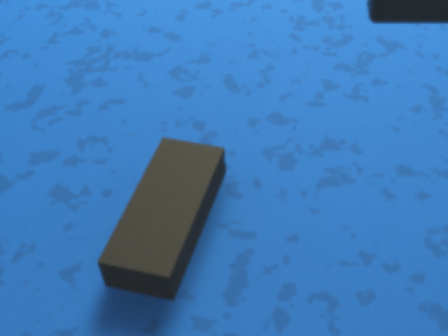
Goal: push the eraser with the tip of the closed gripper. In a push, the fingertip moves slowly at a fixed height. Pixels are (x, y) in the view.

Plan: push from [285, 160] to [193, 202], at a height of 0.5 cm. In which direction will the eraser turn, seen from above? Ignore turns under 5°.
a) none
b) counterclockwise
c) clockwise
b
